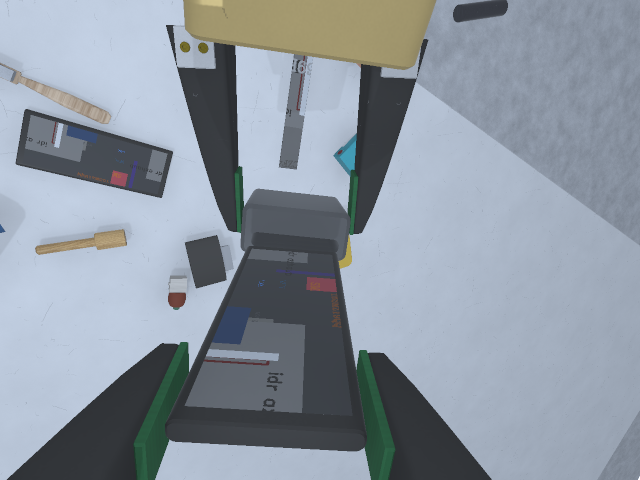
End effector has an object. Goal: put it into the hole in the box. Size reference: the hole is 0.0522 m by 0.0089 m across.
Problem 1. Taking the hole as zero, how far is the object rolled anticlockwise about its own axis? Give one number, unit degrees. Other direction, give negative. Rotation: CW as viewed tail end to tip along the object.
2.0
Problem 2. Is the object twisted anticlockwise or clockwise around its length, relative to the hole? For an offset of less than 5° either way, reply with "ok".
ok
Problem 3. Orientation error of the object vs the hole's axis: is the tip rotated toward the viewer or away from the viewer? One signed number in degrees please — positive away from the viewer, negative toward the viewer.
-3.4
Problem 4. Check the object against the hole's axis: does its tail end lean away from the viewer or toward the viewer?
Away
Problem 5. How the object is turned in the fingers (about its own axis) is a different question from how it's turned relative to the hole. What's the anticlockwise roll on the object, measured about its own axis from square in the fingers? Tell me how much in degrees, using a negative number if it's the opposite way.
0.5
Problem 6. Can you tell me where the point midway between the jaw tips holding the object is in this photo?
(274, 366)
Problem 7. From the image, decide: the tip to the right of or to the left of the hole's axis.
Left
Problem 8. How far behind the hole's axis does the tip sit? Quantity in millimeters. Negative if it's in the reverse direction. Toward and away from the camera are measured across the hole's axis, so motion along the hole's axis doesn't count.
2
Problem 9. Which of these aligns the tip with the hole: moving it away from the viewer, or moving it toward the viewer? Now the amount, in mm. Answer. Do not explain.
Toward, 2 mm
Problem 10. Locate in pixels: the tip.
(292, 254)
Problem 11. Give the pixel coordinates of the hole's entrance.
(295, 243)
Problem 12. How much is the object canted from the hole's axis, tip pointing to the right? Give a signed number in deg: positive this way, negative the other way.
3.4
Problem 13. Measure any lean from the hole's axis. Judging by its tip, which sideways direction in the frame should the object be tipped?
Left
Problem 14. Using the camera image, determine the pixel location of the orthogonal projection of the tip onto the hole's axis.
(295, 251)
